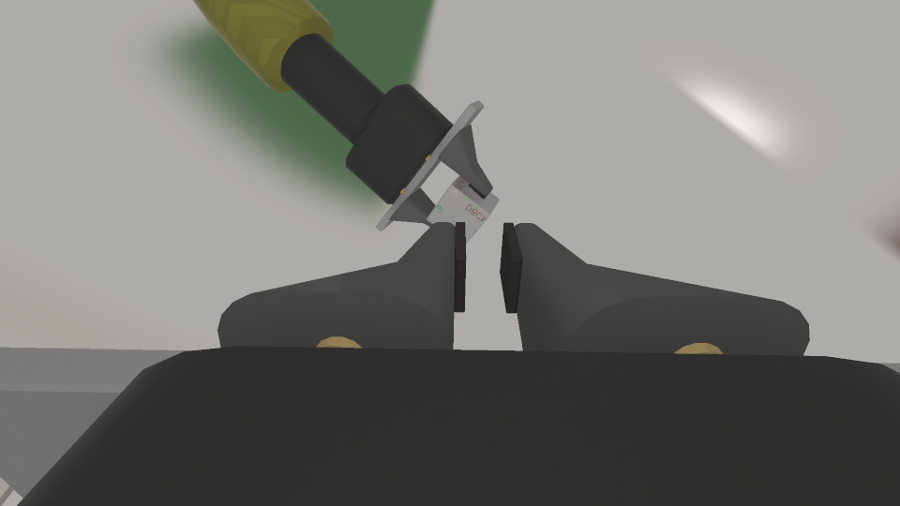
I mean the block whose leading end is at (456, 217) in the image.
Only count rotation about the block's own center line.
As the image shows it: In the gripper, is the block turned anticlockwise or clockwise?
Anticlockwise

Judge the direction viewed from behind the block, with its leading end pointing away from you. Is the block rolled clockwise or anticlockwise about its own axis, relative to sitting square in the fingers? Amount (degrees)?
Clockwise, 5°

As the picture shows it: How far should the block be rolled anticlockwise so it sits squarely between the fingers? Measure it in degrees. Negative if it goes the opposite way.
-5
